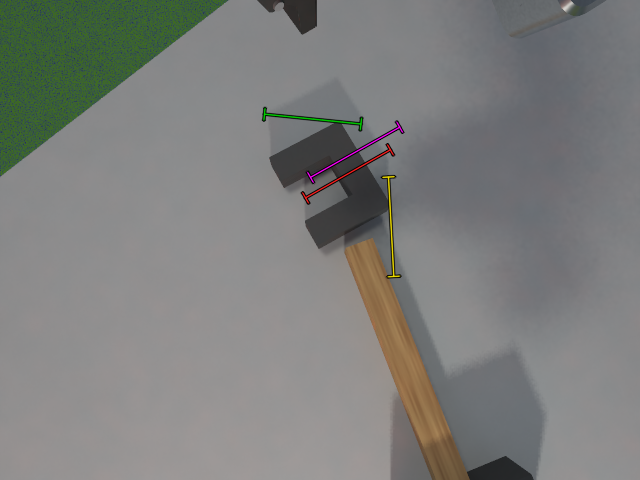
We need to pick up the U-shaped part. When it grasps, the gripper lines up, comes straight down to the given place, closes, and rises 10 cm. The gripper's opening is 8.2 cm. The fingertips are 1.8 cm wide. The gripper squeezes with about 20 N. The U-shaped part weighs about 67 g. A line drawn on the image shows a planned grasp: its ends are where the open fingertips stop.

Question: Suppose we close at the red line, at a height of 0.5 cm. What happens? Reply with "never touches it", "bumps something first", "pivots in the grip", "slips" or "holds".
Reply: holds
